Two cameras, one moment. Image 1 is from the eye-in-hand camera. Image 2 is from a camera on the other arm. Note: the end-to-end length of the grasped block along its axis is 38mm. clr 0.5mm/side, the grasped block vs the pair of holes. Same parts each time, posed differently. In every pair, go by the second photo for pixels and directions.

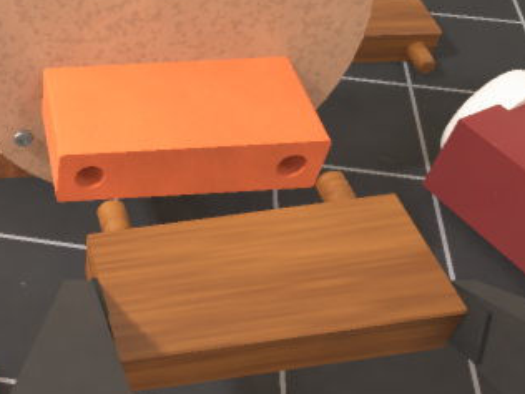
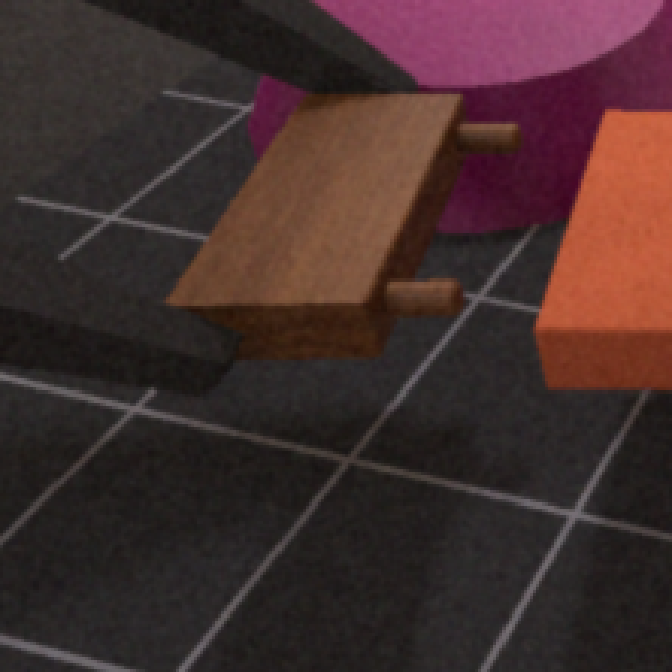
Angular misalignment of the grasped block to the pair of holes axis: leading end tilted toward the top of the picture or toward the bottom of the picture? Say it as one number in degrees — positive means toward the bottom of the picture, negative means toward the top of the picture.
-2

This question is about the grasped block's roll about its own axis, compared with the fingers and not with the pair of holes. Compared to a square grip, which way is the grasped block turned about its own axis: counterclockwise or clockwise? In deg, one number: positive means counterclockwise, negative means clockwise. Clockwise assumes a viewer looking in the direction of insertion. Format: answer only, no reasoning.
3

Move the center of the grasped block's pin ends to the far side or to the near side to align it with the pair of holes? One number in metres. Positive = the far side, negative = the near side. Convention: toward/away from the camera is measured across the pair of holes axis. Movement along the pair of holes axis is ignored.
0.005

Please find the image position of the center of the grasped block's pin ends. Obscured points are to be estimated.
(492, 211)

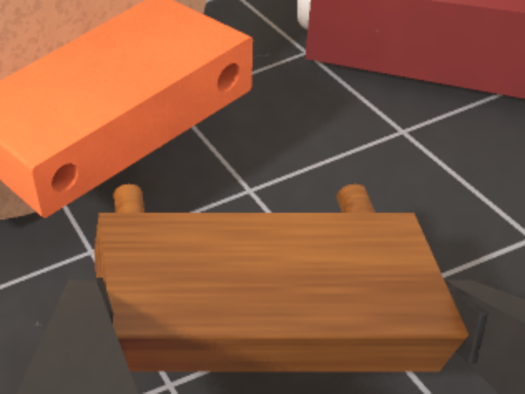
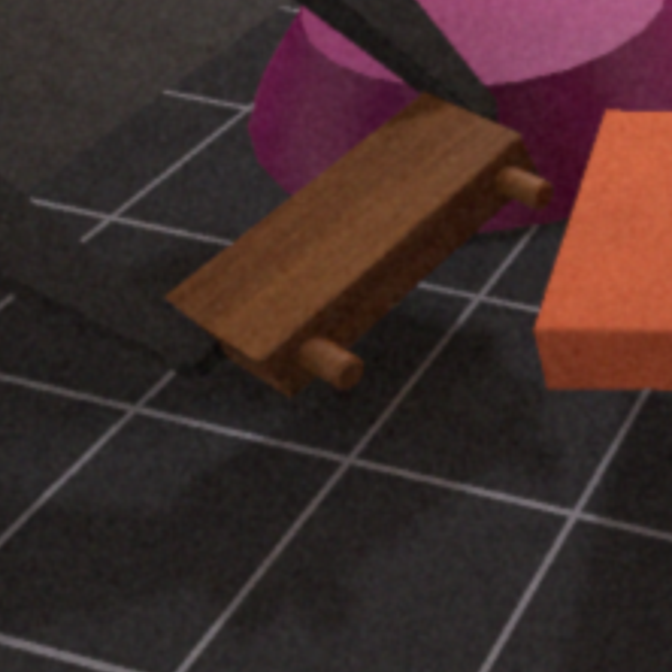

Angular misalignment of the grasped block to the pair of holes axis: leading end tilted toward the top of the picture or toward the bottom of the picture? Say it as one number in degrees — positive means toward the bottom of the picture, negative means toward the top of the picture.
20

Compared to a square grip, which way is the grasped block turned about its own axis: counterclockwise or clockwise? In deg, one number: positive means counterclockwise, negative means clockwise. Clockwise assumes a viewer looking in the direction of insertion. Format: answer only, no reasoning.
0

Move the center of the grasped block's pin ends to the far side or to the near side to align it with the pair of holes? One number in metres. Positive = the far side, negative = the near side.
-0.002

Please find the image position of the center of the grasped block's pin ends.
(453, 280)

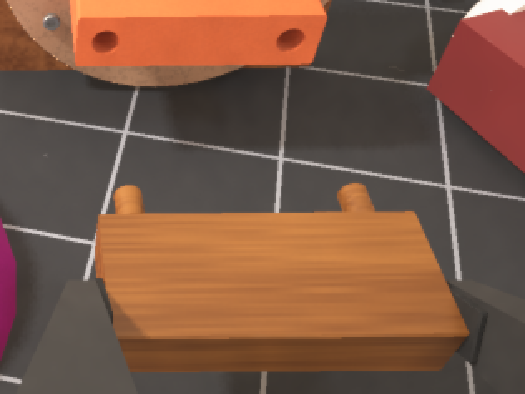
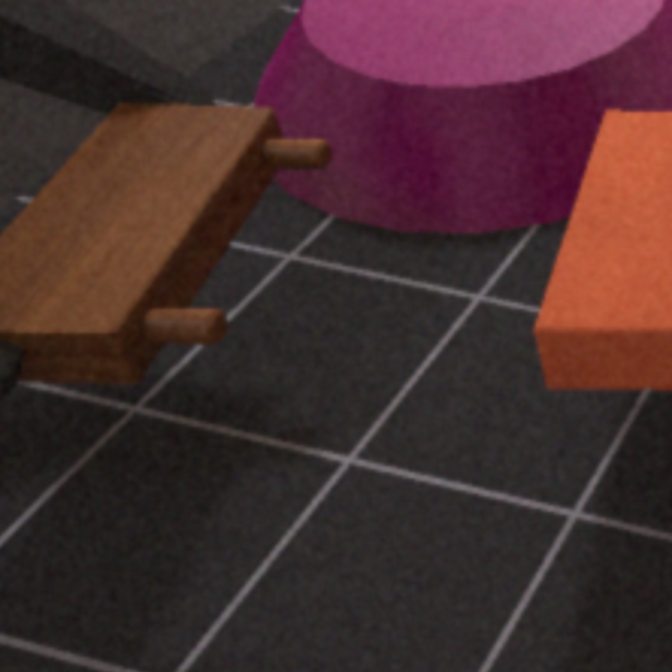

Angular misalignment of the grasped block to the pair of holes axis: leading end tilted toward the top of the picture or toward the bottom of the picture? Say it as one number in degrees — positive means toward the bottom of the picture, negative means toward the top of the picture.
0

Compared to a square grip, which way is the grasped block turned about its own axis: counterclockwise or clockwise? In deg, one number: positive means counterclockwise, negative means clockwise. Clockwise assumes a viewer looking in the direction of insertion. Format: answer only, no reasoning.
1

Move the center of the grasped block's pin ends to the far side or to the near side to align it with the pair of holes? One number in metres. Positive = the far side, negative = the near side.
0.000

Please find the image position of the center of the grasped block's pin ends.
(278, 233)

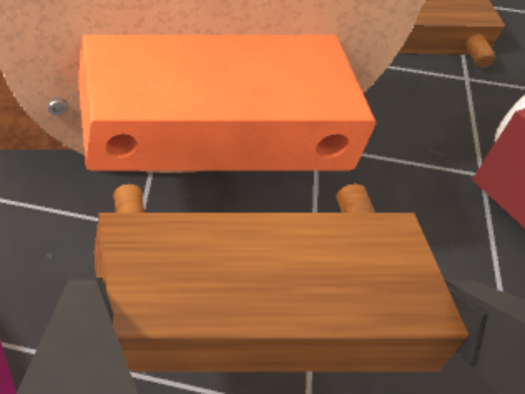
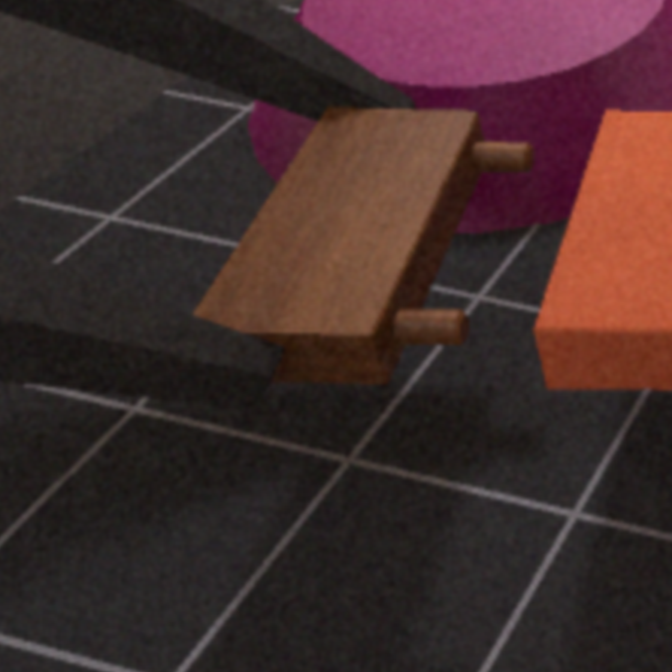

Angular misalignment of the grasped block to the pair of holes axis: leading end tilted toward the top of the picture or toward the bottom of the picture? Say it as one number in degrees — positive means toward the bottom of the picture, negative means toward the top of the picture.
0

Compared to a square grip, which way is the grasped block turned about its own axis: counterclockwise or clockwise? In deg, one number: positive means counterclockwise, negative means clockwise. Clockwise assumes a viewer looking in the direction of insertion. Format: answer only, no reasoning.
0

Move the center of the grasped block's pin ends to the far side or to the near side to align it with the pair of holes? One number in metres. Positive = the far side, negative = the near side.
0.000

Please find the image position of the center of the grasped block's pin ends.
(501, 235)

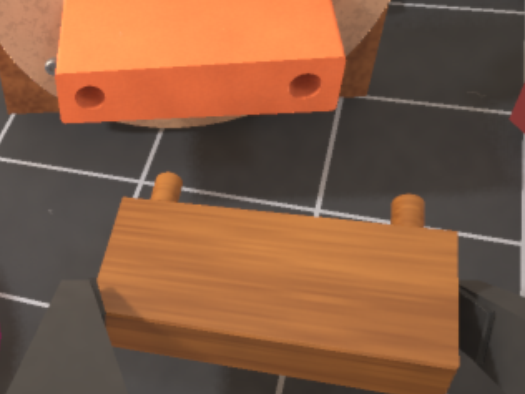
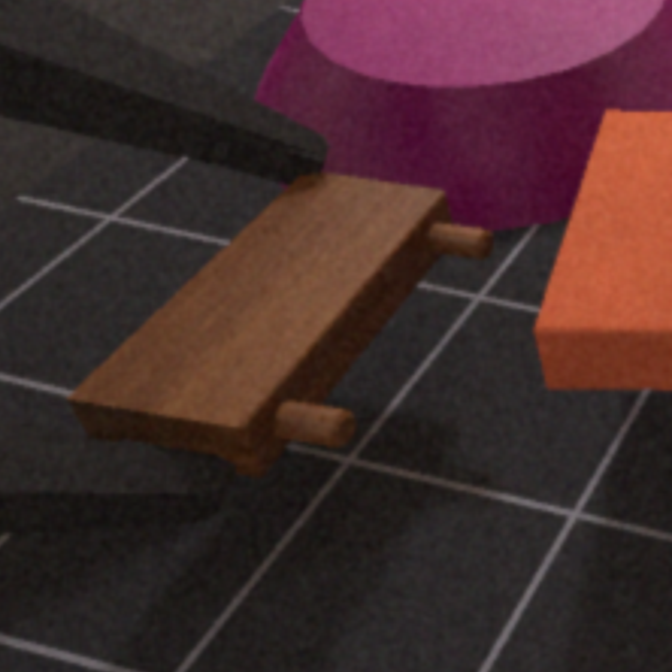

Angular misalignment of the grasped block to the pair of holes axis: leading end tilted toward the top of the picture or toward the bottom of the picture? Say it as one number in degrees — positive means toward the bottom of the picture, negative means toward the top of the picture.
8

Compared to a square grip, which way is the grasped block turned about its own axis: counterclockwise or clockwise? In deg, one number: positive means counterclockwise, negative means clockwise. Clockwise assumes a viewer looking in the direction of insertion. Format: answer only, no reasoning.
12

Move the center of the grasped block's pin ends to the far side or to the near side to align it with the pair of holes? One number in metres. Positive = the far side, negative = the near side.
0.007

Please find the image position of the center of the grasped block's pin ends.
(423, 329)

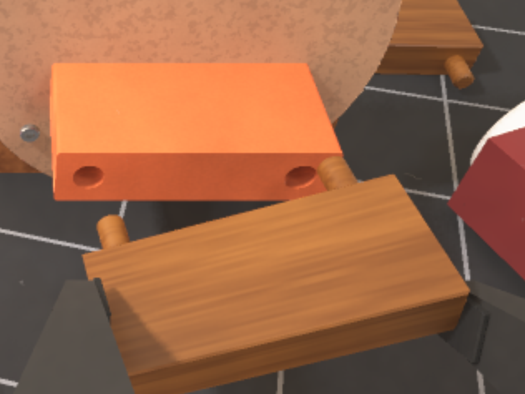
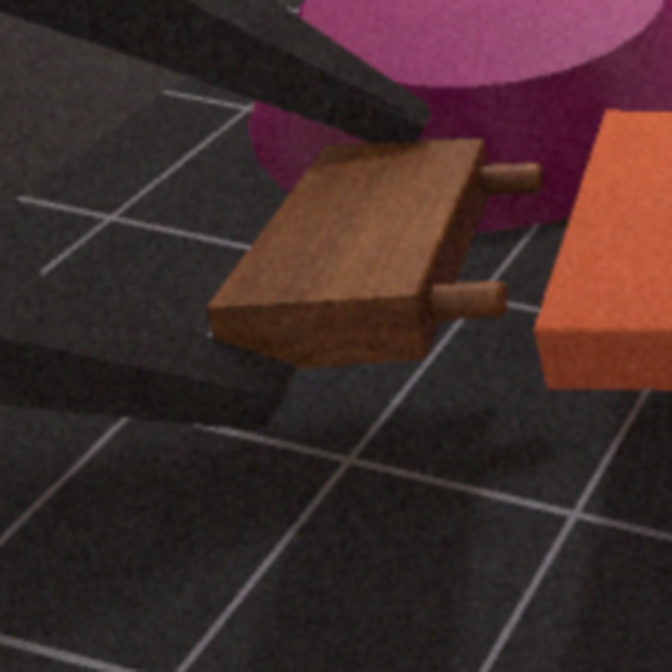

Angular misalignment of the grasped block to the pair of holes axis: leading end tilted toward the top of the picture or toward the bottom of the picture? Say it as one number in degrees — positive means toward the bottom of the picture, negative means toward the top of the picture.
-4

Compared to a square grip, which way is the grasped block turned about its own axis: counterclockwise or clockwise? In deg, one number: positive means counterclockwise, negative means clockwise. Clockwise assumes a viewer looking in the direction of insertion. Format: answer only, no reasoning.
14

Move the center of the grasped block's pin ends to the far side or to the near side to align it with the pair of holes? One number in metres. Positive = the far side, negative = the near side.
0.004

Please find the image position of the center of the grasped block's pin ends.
(524, 232)
